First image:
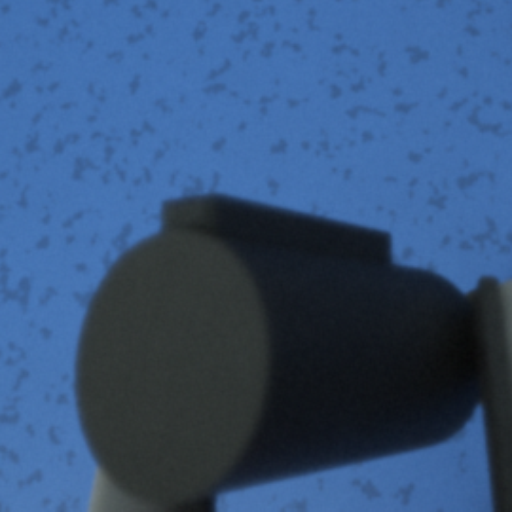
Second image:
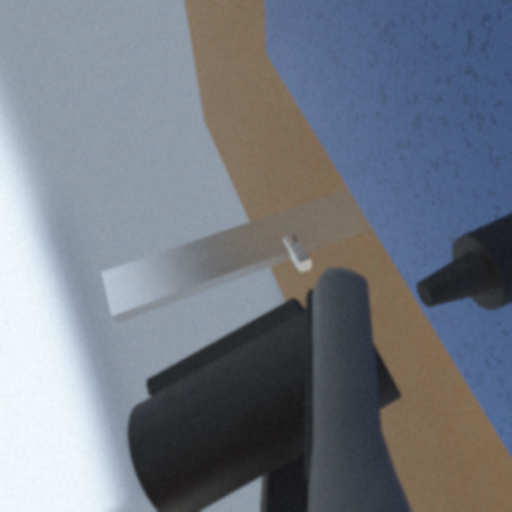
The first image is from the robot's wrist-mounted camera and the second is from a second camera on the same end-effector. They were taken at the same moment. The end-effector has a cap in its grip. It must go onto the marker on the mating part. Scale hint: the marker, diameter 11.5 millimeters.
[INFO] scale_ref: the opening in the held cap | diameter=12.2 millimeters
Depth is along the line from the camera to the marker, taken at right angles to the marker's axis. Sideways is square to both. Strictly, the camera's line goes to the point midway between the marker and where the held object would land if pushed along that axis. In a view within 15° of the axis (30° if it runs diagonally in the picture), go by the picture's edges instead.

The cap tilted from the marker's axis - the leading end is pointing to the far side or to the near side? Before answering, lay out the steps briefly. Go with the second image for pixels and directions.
If it were straight, the cap would be seen about 73° from end-on
It's seen about 91° from end-on
Its tail end leans 91 - 73 = 18° to the far side, so its leading end points to the near side
Final answer: Near side
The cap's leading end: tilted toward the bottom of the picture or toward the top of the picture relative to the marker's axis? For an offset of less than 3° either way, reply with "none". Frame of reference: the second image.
Up
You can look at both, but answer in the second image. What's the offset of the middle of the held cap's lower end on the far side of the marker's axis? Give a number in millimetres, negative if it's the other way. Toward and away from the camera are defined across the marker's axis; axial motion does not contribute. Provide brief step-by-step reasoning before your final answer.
Leading end at (372, 340), marker at (424, 294)
Gap along the axis ≈ 7.1 mm
Pushed straight on, it lands at (418, 320)
Its miss has a component of 16.3 px to the far side
Scale that way ≈ 3.01 px/mm
Offset = 16.3 / 3.01 = 5.4 mm
Final answer: 5.4
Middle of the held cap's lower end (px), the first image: (409, 355)
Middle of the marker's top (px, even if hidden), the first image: (483, 345)
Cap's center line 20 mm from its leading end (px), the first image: (277, 357)
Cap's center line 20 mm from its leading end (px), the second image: (238, 416)
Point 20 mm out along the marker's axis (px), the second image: (277, 356)
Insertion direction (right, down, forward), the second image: [0.91, -0.30, 0.28]
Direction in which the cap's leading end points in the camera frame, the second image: [0.87, -0.48, 0.02]
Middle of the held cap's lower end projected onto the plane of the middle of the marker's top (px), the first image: (421, 354)
